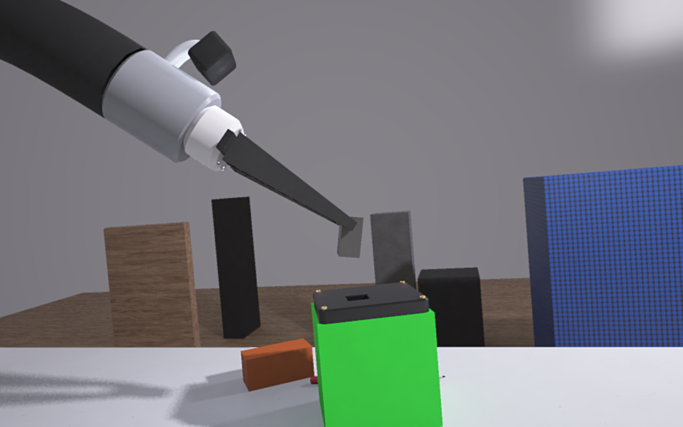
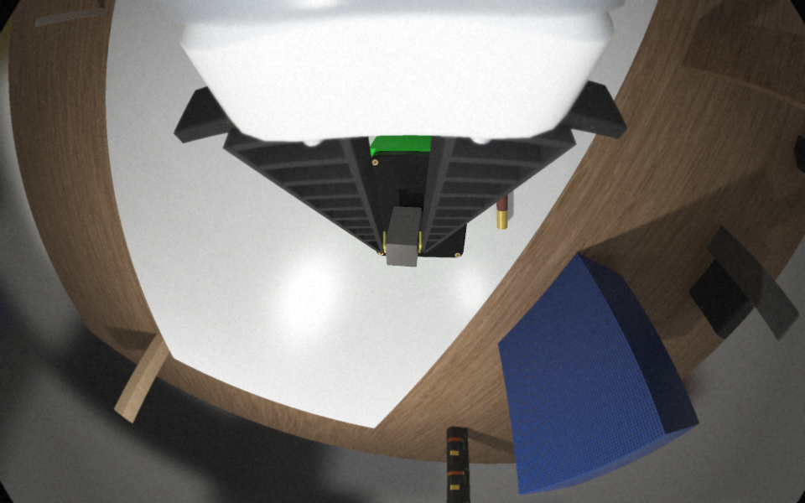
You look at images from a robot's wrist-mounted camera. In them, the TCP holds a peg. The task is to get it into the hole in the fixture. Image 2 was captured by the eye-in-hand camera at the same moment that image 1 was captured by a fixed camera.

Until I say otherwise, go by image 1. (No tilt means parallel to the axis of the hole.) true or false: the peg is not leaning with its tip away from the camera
false
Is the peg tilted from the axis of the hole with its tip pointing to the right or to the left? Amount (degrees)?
10° left
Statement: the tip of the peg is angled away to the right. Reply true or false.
false
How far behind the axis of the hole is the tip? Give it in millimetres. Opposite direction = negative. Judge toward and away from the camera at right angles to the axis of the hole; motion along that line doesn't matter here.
-2.0
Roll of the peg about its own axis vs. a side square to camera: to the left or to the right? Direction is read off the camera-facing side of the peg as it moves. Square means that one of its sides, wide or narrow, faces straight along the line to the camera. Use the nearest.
Right
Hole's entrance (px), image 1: (357, 297)
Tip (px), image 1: (348, 255)
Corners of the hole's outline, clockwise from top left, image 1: (345, 296), (366, 294), (370, 298), (348, 300)
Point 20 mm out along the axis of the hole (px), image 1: (356, 276)
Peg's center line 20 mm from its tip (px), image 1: (350, 233)
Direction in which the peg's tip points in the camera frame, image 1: [-0.09, 0.99, 0.07]
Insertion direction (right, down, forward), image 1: [0.08, 1.00, 0.03]
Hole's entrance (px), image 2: (411, 200)
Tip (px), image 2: (407, 217)
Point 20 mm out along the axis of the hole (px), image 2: (410, 212)
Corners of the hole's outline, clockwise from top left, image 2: (399, 189), (423, 190), (423, 211), (399, 211)
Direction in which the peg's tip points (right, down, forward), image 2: [0.12, -0.72, 0.68]
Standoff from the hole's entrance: 40.2 mm
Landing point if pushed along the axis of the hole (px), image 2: (410, 194)
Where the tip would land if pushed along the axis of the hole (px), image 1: (351, 298)
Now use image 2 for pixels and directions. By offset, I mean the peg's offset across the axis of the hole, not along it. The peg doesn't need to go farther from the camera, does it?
Yes, it does.
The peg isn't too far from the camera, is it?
No, it isn't.
